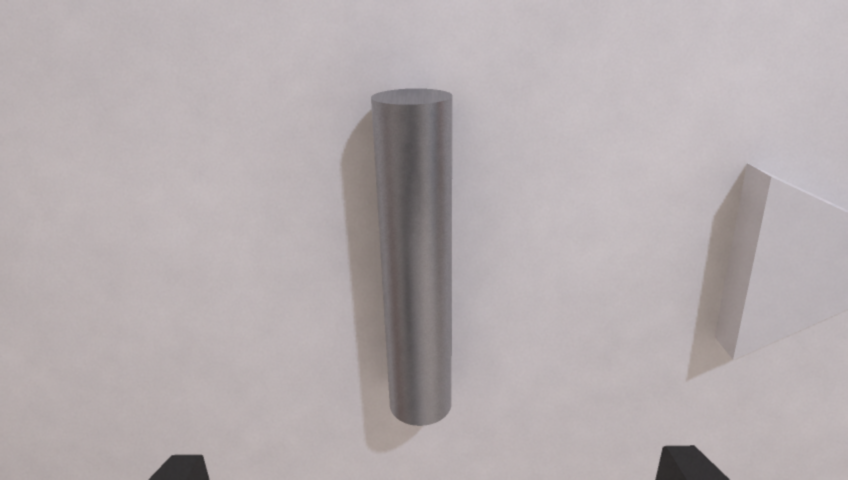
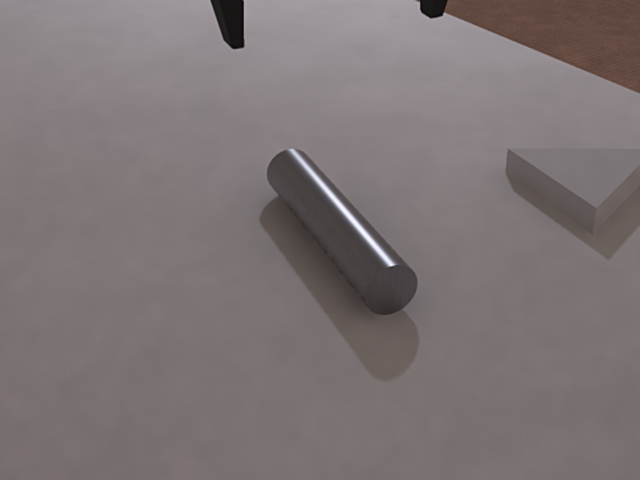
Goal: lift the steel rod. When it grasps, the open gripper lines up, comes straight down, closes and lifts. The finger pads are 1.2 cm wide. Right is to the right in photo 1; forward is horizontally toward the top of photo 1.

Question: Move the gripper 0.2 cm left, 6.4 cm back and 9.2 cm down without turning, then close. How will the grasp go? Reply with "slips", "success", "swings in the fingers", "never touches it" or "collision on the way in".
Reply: slips
